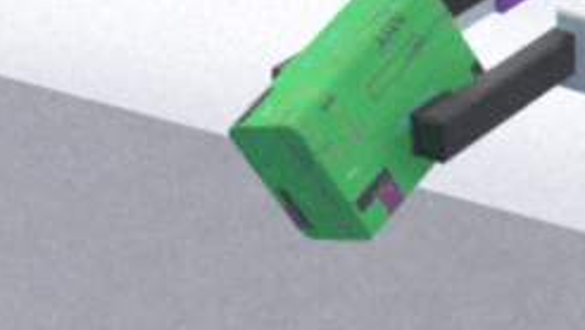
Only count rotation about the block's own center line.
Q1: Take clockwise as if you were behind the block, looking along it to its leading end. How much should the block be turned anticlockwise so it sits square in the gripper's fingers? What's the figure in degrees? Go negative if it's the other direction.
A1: 21
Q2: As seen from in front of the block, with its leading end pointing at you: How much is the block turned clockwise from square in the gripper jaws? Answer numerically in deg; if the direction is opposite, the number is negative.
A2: -21
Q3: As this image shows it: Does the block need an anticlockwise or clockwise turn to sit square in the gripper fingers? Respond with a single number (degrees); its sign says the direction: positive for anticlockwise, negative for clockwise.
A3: -21
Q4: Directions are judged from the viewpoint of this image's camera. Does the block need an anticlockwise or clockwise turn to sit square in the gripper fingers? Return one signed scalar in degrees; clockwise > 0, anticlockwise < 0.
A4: 21
